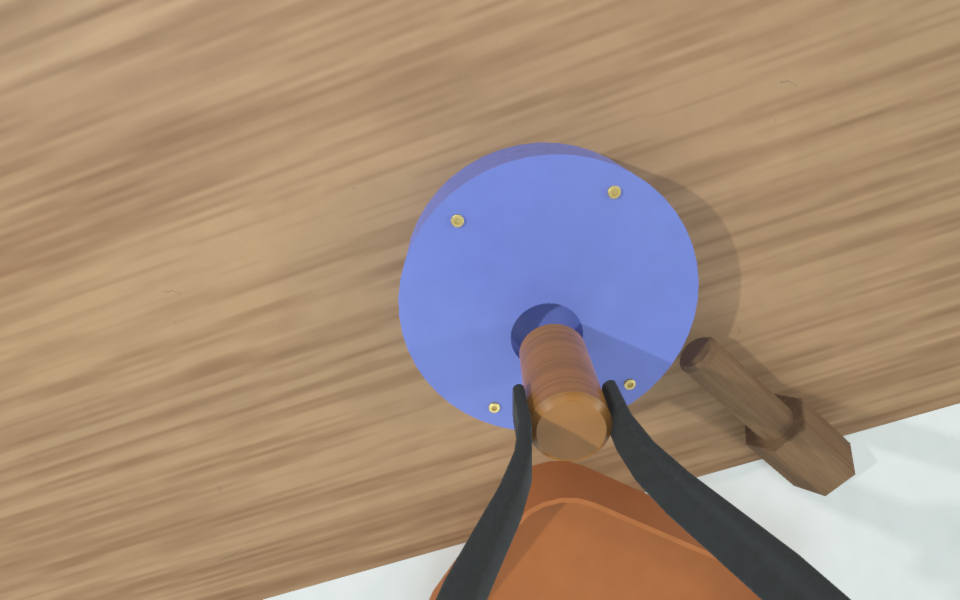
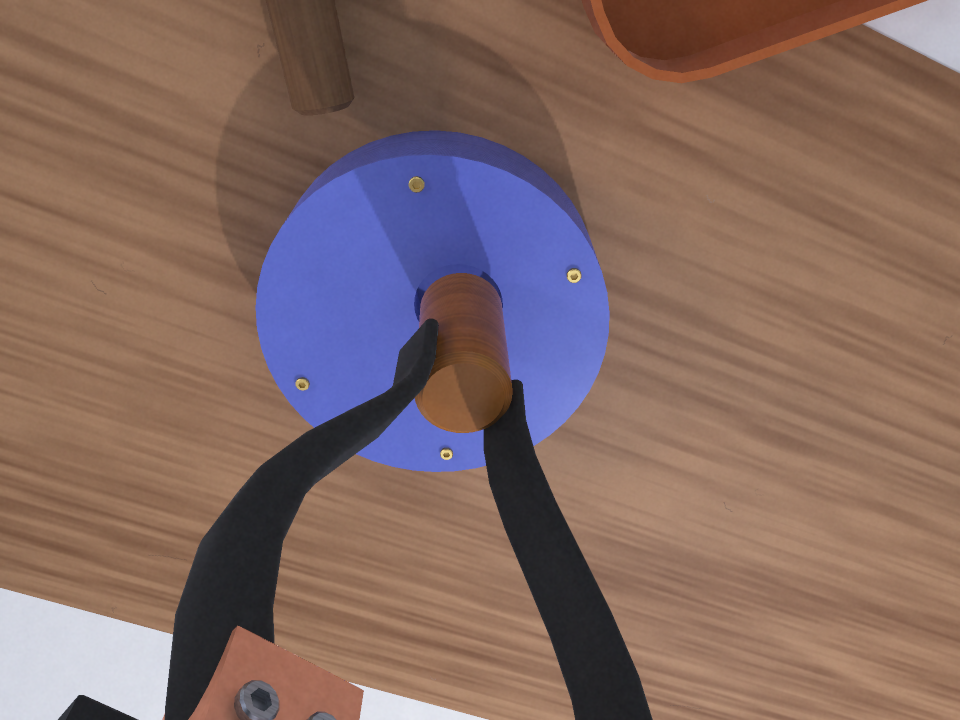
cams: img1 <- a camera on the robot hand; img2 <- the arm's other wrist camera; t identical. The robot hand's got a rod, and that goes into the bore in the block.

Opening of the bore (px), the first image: x=546, y=336
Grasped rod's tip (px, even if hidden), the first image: x=552, y=351
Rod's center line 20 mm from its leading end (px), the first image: x=559, y=381
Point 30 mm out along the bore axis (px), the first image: x=561, y=381
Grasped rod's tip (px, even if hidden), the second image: x=461, y=307
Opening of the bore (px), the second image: x=458, y=305
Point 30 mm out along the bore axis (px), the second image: x=455, y=355
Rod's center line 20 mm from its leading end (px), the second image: x=462, y=342
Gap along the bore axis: 6.3 mm
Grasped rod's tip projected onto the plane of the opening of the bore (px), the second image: x=461, y=297
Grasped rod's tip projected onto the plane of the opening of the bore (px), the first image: x=549, y=342
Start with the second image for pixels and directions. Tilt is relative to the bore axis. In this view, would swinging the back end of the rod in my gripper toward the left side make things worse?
No
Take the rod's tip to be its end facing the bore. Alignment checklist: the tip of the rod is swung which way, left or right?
left
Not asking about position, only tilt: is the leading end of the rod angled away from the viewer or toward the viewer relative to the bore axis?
Toward
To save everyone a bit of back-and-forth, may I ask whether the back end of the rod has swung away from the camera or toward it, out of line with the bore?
Away
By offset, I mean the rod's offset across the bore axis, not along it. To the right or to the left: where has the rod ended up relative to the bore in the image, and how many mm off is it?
To the right, 0.8 mm
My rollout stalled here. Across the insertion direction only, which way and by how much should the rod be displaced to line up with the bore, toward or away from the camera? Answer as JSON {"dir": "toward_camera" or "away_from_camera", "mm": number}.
{"dir": "away_from_camera", "mm": 2.6}
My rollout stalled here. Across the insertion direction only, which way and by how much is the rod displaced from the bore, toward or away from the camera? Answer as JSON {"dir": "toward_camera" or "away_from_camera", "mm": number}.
{"dir": "toward_camera", "mm": 2.6}
